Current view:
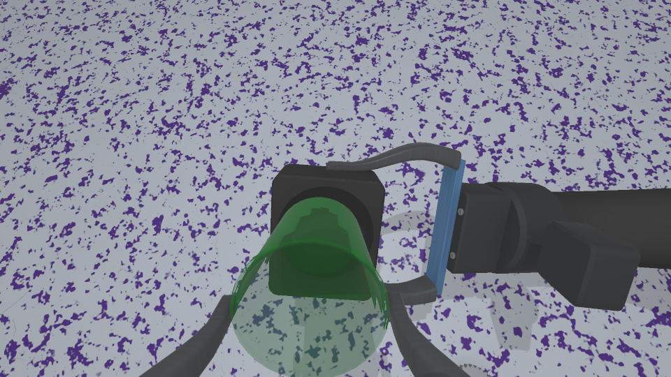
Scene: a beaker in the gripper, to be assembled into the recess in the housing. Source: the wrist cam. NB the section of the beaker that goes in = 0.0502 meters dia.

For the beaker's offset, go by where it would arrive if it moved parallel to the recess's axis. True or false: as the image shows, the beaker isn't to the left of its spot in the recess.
False

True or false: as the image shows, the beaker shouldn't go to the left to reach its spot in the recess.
True

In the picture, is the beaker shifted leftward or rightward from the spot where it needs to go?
It's shifted leftward.
